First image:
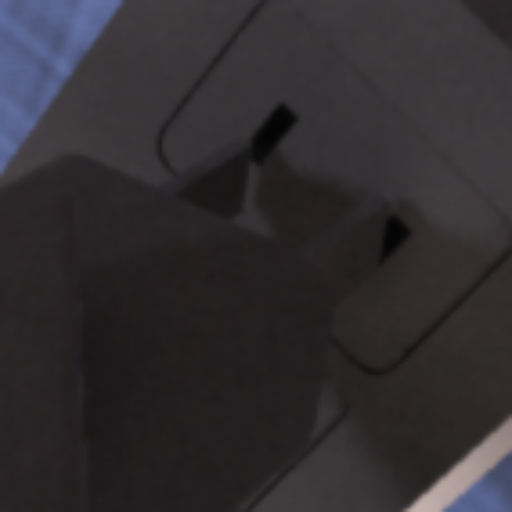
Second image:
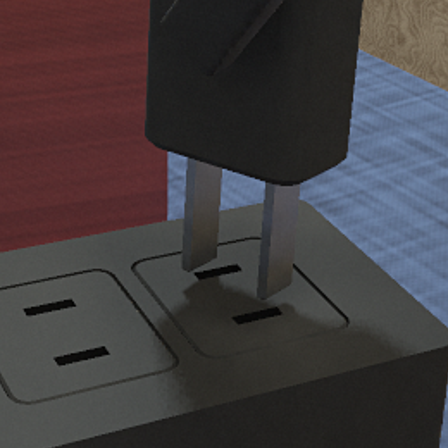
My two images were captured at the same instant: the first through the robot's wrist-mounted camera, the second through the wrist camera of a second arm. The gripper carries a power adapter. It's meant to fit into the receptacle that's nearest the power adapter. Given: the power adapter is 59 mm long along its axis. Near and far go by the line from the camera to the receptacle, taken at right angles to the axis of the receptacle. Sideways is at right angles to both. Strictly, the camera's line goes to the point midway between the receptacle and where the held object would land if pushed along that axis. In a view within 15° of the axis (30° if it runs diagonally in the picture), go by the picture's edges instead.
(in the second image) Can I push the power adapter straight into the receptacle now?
Not yet. Swing the power adapter's rear end 5 degrees closer to the camera, pivoting on its tip. Twist it 29 degrees clockwise, as seen from its rear end. Then slide it straight in.
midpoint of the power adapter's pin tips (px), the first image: [308, 201]
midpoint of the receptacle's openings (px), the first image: [324, 189]
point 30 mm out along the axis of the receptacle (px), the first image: [113, 383]
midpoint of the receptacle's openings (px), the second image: [237, 293]
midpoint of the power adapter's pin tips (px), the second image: [235, 278]
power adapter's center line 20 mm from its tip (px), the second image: [245, 142]
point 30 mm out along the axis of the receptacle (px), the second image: [245, 92]
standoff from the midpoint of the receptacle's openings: 2.3 mm
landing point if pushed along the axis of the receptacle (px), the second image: [235, 292]
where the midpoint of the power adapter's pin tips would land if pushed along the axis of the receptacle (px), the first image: [321, 189]
